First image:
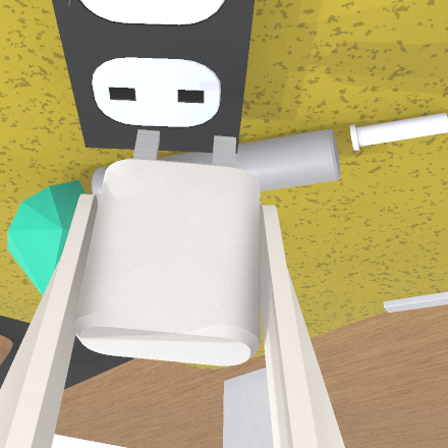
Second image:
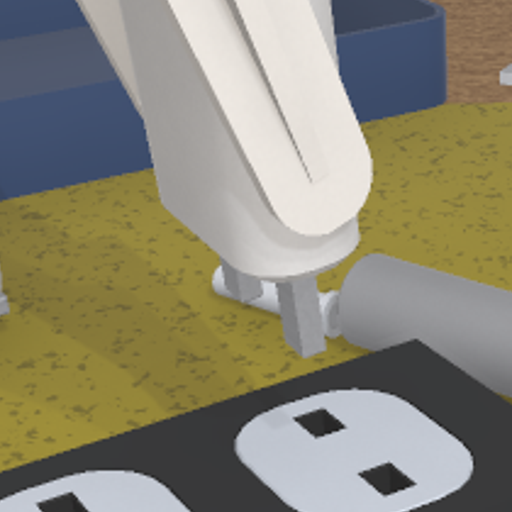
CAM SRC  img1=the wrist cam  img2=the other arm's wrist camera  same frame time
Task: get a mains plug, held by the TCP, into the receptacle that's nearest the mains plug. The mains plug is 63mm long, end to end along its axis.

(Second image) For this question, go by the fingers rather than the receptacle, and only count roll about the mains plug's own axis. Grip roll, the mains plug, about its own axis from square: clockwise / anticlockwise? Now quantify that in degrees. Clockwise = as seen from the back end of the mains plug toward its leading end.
Anticlockwise, 1 degree
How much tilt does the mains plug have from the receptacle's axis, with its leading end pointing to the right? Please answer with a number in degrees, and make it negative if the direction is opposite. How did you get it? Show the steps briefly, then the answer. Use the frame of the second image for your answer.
Leading end at (274, 320)
20 mm back along its center line: (254, 204)
If it were straight, that would be at (262, 200)
The difference has a component of 7.8 px to the left
At about 6.6 px/mm, that's 7.8 / 6.6 = 1.2 mm
Its back end leans asin(1.2 / 20) = 3° that way, so its leading end points to the right
Answer: 3
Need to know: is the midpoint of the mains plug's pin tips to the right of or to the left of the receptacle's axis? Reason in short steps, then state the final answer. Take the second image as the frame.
Leading end at (274, 320), receptacle at (352, 450)
Gap along the axis ≈ 21.3 mm
Pushed straight in, it lands at (285, 434)
Its miss has a component of 64.8 px to the left
Scale that way ≈ 6.01 px/mm
Offset = 64.8 / 6.01 = 10.8 mm
Answer: Left
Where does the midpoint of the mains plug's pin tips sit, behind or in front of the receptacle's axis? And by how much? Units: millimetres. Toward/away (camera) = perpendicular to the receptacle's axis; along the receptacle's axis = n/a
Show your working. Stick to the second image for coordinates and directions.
The second image: leading end at (274, 320), receptacle at (352, 450)
The first image: leading end at (186, 136), receptacle at (156, 95)
Let g be the gap along the axis, d the offset away from the second image's camera, and s the offset to the right in the second image
s ≈ -10.8 mm
In the second image it looks 21.5 mm out along the axis: 0.86 g + 0.51 d + 0.01 s = 21.5
In the first image it looks 10.0 mm across the axis (right is positive): 0.94 d - 0.35 s = 10.0
Solving: g = 21.2 mm, d = 6.6 mm
Answer: Behind, 6.6 mm
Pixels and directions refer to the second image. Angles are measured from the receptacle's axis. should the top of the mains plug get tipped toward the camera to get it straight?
no
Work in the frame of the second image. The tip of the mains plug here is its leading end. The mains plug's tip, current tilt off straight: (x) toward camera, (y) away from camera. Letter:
y
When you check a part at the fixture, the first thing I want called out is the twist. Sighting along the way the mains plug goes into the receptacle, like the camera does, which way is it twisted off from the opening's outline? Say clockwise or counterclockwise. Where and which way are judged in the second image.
clockwise
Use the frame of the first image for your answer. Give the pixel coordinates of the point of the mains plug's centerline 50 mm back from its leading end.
(170, 292)
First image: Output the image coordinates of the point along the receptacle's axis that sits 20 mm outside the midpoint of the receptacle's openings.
(151, 145)
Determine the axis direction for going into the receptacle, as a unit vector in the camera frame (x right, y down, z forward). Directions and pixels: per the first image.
[0.06, -0.81, 0.58]
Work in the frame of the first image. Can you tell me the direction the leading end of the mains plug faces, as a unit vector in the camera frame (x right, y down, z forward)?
[0.09, -0.76, 0.64]
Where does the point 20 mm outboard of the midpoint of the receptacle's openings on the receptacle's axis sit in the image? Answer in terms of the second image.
(344, 341)
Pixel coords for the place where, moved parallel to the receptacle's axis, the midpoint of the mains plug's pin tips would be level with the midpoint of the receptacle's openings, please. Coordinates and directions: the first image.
(190, 82)
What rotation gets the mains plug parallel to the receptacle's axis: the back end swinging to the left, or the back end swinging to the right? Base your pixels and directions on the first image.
Right
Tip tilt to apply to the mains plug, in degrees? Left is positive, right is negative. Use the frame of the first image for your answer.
+2°
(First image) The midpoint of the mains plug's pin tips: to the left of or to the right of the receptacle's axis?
Right
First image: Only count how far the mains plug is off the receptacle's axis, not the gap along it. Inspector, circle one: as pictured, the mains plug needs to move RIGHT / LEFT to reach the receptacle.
Left
